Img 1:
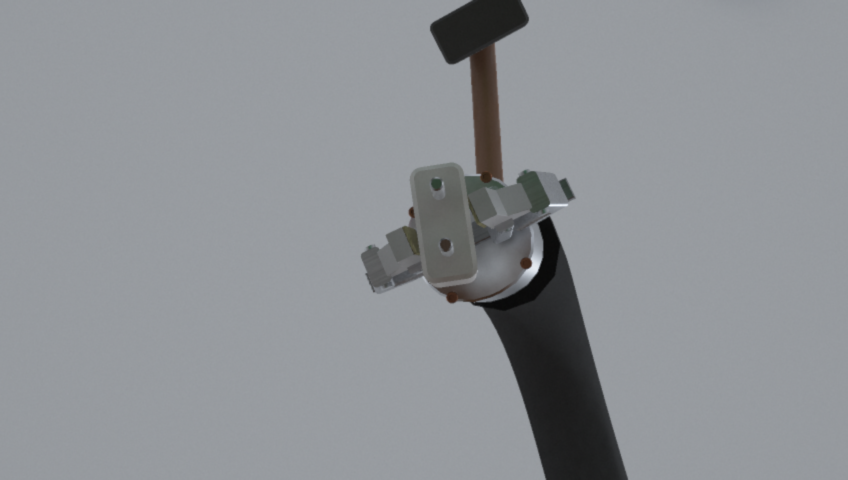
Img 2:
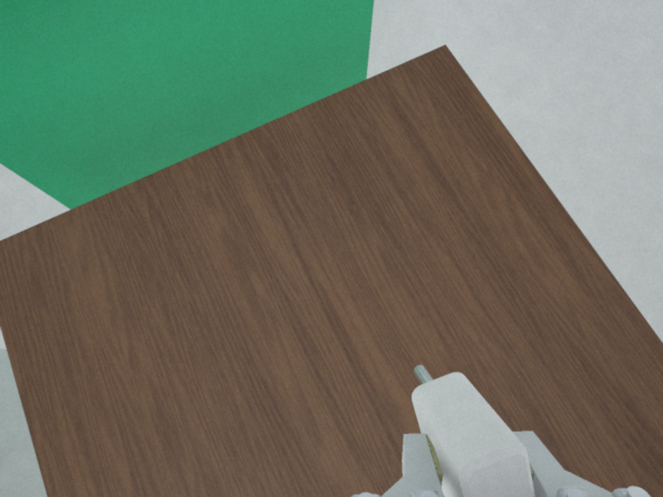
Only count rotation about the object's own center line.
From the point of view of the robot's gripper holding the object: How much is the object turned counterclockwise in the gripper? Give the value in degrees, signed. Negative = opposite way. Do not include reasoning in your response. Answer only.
16
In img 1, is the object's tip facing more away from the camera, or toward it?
Toward
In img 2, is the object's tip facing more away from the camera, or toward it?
Away
